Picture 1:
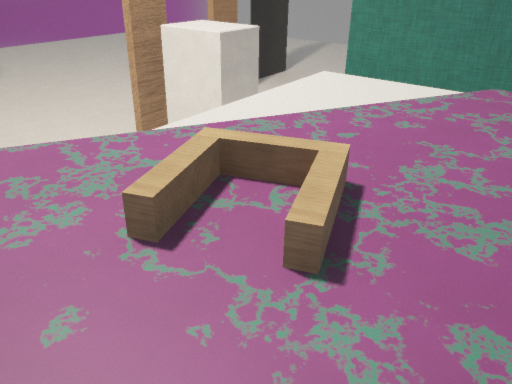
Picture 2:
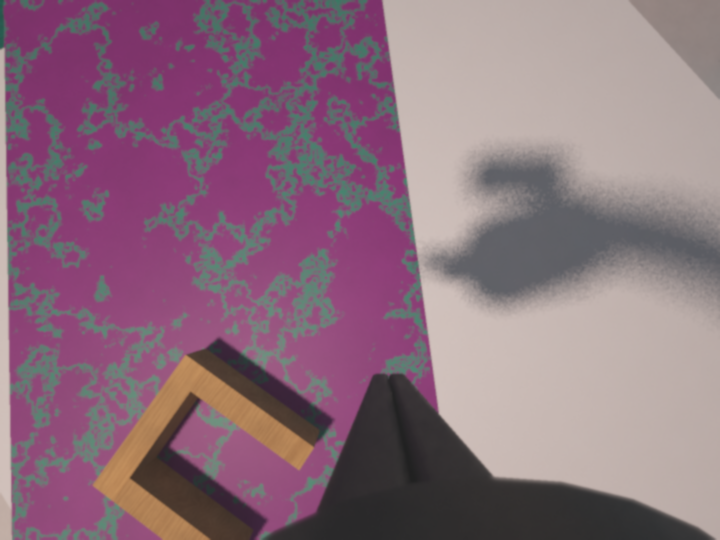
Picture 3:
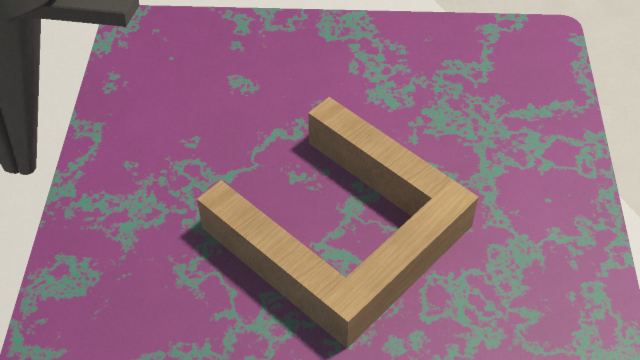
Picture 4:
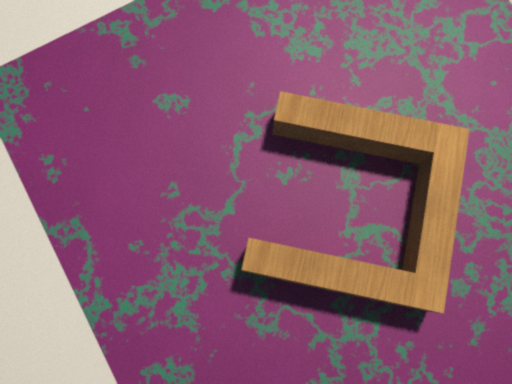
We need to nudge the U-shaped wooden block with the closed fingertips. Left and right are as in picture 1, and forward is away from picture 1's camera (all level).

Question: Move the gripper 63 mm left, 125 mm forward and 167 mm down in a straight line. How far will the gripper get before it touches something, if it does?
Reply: About 170 mm
